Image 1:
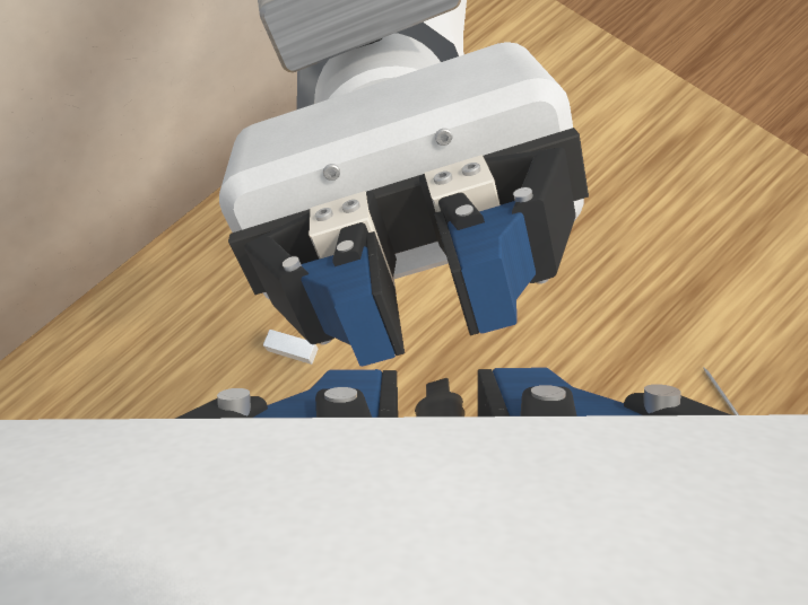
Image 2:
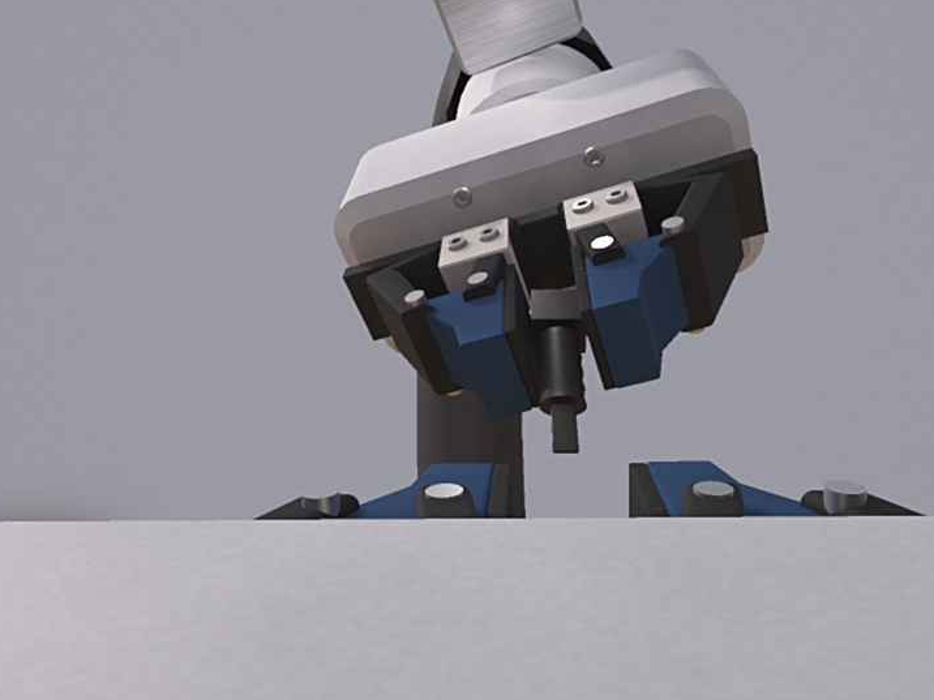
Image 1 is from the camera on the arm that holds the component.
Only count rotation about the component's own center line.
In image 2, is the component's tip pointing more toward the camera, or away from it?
toward

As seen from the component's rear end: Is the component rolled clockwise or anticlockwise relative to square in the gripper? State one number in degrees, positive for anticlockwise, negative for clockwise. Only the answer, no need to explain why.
17

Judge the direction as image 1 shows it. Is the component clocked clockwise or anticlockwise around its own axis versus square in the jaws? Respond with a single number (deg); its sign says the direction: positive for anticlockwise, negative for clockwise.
17

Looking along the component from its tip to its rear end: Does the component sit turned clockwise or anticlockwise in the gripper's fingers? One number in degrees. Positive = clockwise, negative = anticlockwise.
17
